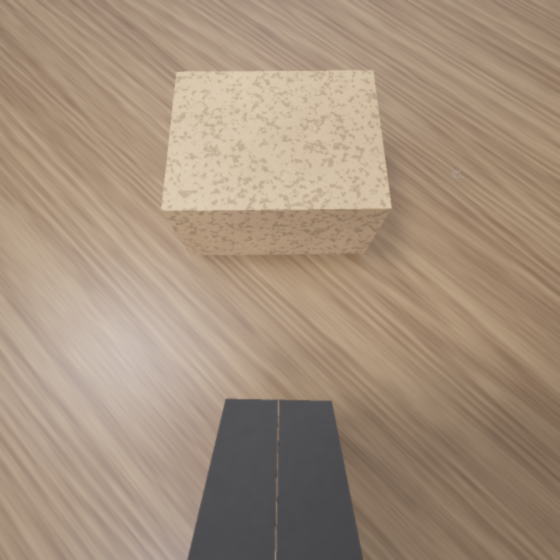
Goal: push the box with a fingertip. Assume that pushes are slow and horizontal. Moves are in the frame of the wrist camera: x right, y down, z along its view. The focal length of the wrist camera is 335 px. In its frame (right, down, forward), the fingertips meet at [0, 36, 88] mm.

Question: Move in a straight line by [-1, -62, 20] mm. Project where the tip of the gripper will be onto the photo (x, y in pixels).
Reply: [276, 200]

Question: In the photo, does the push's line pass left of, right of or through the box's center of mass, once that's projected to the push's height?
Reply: Through it

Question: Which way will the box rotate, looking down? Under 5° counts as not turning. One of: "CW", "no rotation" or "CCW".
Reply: no rotation
